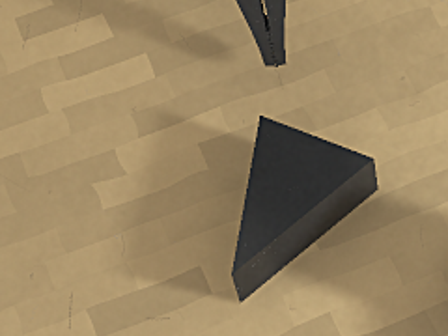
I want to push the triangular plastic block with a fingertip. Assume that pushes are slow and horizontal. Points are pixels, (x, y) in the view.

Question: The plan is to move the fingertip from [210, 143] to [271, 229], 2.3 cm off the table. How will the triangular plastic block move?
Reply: It slides, and turns counterclockwise by about 25° (seen from above).
